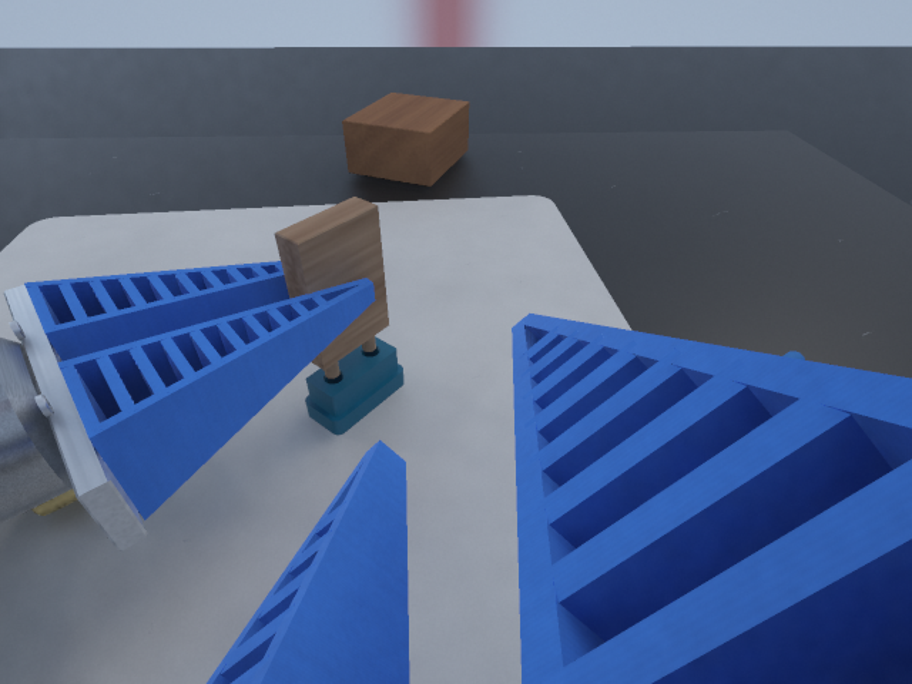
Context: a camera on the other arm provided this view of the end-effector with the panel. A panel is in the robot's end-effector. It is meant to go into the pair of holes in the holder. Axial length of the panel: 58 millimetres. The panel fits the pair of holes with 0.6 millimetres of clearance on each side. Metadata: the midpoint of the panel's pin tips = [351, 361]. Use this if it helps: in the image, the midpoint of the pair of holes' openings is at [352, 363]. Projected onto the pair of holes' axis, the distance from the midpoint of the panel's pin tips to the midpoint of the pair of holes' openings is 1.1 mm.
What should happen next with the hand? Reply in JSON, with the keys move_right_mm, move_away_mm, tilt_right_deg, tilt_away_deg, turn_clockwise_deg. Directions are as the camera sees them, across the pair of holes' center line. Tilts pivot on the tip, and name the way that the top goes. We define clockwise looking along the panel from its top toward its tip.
{"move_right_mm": 0.2, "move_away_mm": 0.0, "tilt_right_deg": 0, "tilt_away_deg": 0, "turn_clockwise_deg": 0}

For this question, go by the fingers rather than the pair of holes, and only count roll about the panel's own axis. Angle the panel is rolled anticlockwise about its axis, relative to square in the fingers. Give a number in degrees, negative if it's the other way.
+11
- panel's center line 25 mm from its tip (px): [342, 307]
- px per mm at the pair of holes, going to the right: 2.7
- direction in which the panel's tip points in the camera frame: [-0.01, 0.77, 0.64]
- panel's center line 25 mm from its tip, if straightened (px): [342, 307]
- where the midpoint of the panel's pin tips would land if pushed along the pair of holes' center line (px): [352, 363]
